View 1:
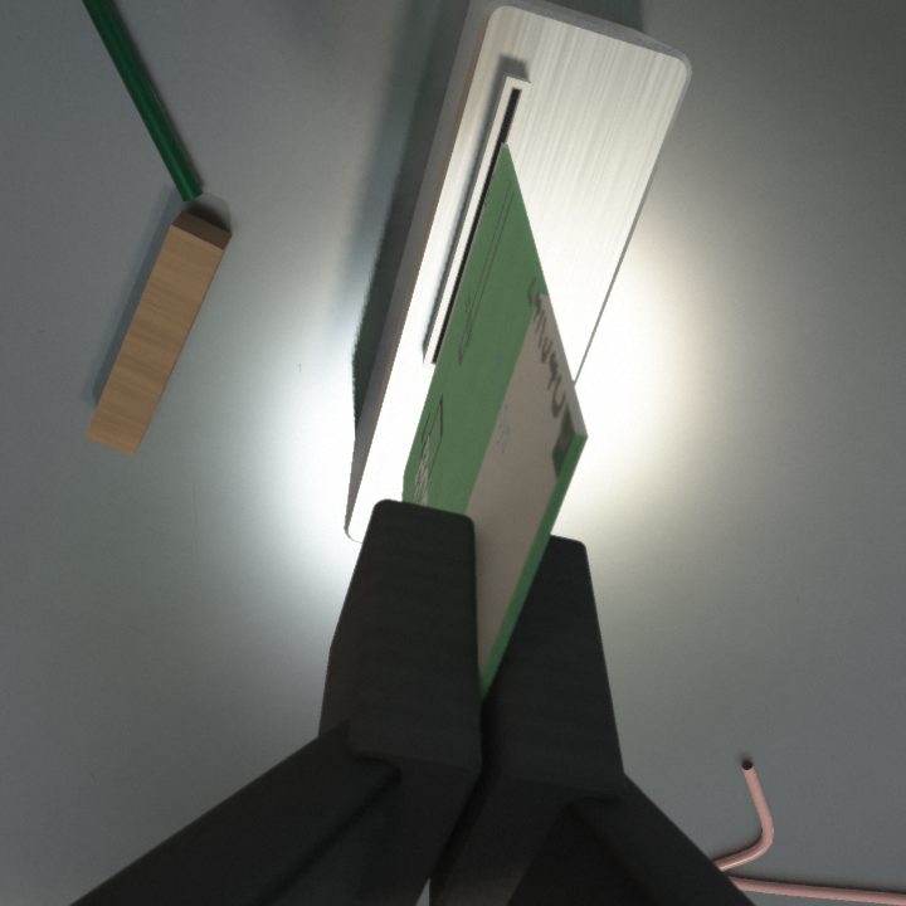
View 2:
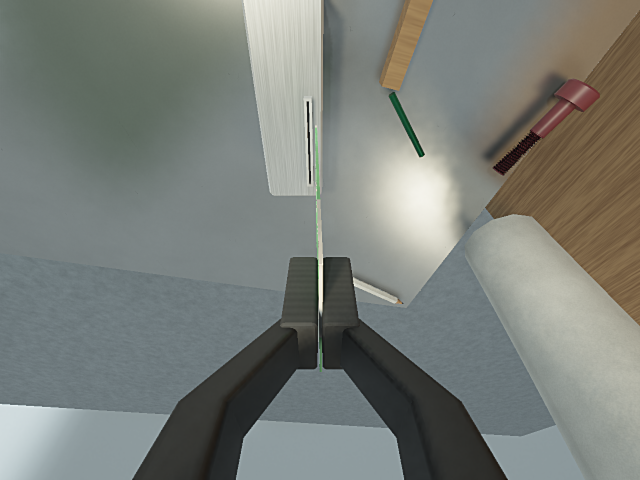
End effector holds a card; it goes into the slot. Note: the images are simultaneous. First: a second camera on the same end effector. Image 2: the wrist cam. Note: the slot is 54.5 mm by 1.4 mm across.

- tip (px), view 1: (451, 321)
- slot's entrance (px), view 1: (473, 235)
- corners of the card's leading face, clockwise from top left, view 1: (498, 152), (505, 154), (410, 465), (405, 464)
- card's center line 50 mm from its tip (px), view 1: (454, 495)
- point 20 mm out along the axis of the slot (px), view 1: (479, 268)
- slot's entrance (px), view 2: (309, 147)
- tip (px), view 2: (316, 179)
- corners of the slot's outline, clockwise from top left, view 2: (306, 103), (308, 103), (311, 183), (309, 183)
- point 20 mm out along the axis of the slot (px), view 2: (308, 161)
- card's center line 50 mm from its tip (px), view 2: (318, 243)
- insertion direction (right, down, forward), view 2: [0.00, -0.67, 0.74]
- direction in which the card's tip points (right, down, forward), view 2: [-0.02, -0.66, 0.75]
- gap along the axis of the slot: 44 mm
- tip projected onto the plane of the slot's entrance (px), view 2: (317, 144)
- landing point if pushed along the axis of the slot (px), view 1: (443, 238)
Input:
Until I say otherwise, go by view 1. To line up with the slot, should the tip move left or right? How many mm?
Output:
right, 6 mm
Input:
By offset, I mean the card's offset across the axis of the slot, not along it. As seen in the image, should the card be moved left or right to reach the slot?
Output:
Right
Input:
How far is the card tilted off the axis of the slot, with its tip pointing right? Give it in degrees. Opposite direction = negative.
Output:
2
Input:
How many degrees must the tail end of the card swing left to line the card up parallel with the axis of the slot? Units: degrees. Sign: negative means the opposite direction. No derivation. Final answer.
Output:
-2
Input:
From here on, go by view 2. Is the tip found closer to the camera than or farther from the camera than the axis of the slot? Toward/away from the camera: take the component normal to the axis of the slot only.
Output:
closer
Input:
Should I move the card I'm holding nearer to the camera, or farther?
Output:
I should move it farther.
